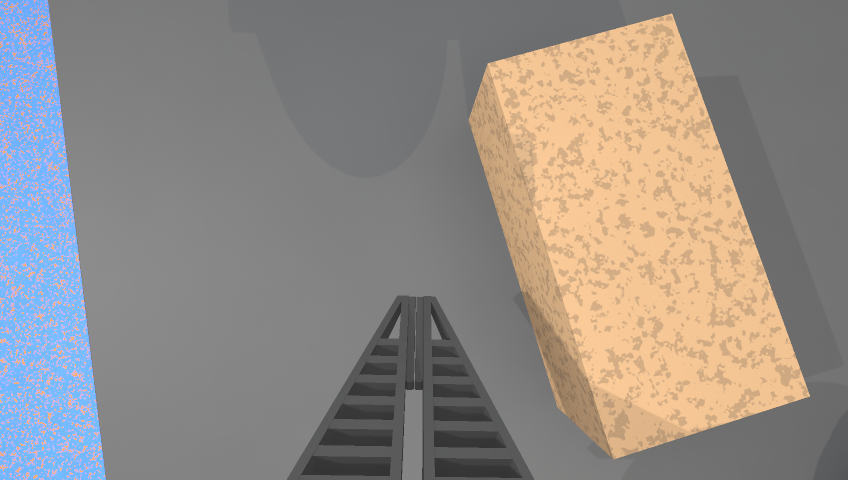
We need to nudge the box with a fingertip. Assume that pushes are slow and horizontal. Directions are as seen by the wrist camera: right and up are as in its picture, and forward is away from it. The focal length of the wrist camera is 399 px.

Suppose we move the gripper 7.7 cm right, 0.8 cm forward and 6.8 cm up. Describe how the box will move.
It slides, and turns clockwise by about 40° (seen from above).
